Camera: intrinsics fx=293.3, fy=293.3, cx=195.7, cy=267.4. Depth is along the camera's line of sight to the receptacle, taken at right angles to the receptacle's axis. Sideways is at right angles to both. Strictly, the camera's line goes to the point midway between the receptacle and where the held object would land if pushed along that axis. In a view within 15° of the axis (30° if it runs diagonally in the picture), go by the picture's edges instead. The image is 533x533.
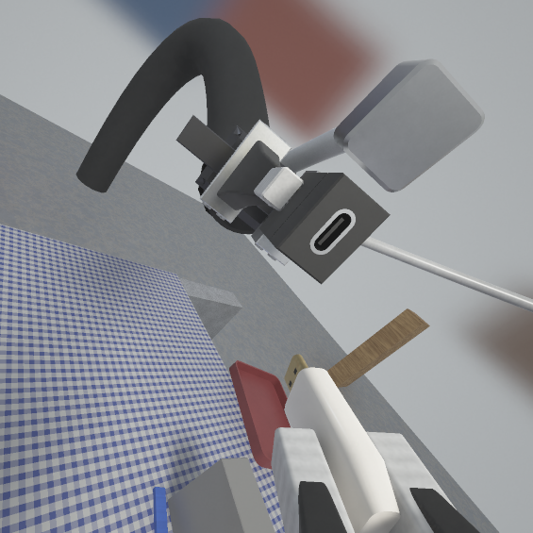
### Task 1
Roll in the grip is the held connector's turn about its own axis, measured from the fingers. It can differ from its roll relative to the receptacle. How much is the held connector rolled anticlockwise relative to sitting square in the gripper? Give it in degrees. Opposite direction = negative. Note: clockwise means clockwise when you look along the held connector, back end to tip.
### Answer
-10
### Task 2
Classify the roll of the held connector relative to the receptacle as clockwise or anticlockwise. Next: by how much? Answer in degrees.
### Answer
27° anticlockwise
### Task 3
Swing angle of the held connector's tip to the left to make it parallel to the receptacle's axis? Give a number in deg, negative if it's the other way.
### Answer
-1
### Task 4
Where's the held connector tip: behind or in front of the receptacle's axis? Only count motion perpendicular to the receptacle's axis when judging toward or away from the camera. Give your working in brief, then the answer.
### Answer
Tip at (292,367), receptacle at (332,232)
Gap along the axis ≈ 0.6 mm
Pushed straight in, it lands at (292,365)
Its miss has a component of 90.8 px away from the viewer
Scale that way ≈ 4.16 px/mm
Offset = 90.8 / 4.16 = 21.8 mm
So: behind
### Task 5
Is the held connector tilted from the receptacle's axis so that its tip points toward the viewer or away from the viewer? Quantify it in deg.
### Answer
9° toward
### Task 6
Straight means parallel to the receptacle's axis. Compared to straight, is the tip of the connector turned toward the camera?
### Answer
Yes
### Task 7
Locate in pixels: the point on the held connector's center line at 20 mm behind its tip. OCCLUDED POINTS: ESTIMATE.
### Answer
(334,451)
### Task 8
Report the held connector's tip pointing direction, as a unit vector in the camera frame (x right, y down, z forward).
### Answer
[-0.06, -0.41, 0.91]
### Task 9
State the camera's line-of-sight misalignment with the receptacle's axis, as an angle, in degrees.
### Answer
24
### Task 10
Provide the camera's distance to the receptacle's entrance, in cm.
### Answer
6.5 cm
